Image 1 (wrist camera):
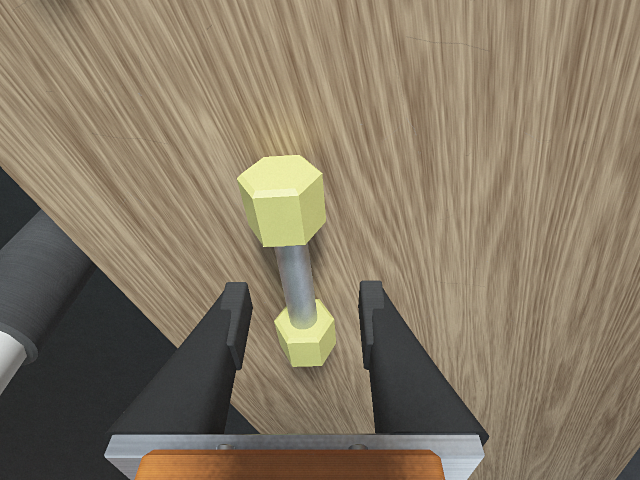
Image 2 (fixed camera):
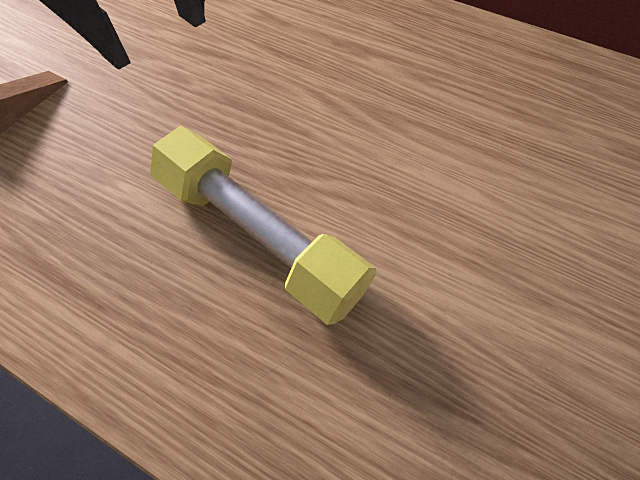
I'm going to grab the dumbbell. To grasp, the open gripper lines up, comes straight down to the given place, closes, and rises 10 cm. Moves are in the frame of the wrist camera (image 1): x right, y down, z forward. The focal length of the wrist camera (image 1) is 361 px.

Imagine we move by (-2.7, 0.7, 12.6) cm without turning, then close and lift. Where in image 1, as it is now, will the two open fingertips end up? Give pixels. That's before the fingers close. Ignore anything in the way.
(247, 279) and (305, 278)

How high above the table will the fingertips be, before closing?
2.4 cm

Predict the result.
A finger hits the dumbbell on the way in.
